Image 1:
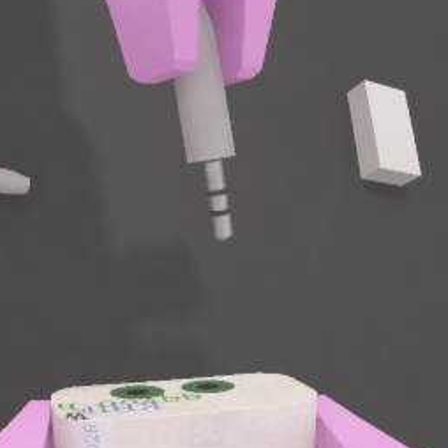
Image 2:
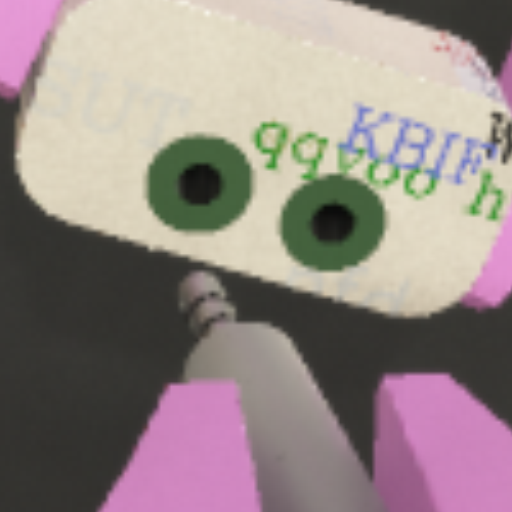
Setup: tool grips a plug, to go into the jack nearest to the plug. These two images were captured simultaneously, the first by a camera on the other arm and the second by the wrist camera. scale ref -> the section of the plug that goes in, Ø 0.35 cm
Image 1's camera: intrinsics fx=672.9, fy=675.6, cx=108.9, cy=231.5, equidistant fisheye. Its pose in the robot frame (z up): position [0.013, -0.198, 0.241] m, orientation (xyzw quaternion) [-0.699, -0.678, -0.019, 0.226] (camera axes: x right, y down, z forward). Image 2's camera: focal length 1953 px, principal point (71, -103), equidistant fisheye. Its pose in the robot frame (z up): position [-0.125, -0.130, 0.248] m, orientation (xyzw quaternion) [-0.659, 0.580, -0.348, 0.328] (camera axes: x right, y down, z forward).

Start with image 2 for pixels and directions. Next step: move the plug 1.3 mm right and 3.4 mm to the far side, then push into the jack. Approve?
No. Tilt the plug's back end 9° left, pivoting on its tip. Then make that move, and guide it straight in.
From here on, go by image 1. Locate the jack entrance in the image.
(207, 386)
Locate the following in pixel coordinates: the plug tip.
(223, 238)
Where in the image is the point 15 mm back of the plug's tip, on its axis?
(210, 153)
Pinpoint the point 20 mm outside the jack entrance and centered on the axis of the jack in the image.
(205, 276)
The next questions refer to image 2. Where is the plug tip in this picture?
(197, 289)
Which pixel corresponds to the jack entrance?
(199, 184)
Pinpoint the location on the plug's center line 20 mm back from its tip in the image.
(262, 415)
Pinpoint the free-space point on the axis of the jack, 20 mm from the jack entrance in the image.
(214, 287)
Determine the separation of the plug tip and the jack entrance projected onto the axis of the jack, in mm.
26.6
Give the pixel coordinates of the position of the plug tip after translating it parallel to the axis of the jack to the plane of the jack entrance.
(180, 152)
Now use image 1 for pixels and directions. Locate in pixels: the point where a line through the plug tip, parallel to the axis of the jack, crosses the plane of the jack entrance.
(226, 388)
